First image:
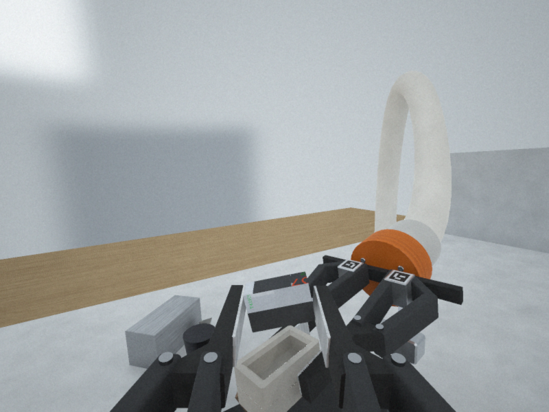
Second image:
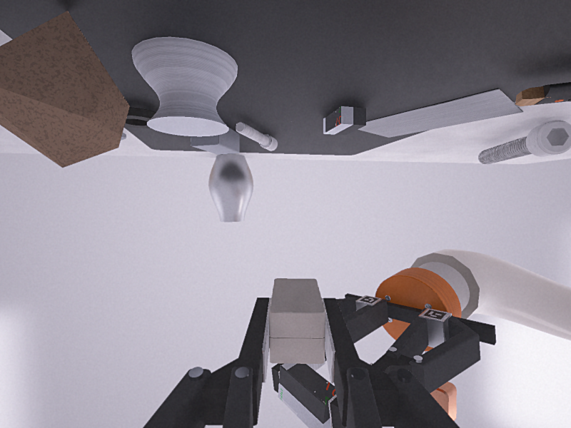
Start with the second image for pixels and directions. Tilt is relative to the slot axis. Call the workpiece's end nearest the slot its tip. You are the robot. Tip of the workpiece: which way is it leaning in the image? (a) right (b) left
a

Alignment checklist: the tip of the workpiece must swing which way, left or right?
left

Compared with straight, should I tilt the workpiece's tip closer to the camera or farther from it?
Farther from the camera.

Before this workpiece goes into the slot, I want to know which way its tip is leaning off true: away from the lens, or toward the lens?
Toward the lens

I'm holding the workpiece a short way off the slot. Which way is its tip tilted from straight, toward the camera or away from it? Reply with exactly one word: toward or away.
toward

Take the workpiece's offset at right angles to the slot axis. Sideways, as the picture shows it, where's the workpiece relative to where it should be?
Too far right

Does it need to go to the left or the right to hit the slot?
left

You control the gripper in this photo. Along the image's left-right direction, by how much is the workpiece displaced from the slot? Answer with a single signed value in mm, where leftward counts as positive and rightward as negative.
-7.4 mm
